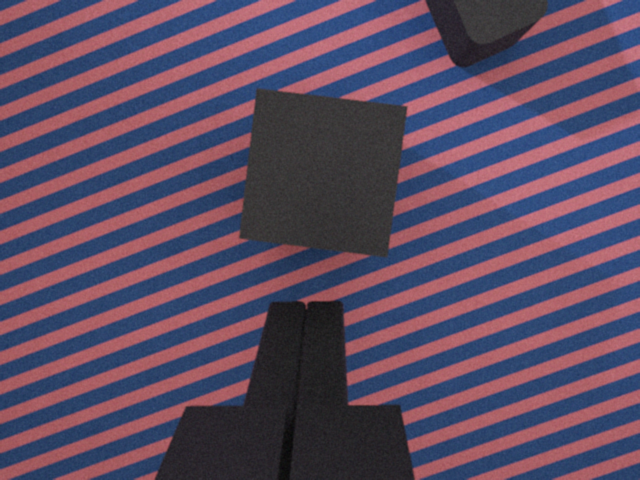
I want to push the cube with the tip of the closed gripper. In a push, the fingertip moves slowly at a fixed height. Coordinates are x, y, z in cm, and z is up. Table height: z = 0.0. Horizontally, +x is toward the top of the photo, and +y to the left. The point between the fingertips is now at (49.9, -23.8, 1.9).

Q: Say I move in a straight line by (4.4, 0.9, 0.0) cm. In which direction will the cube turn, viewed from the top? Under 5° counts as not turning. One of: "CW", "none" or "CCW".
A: CW

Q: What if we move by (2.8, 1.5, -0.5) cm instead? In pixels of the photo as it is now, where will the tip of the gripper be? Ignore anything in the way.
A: (264, 235)
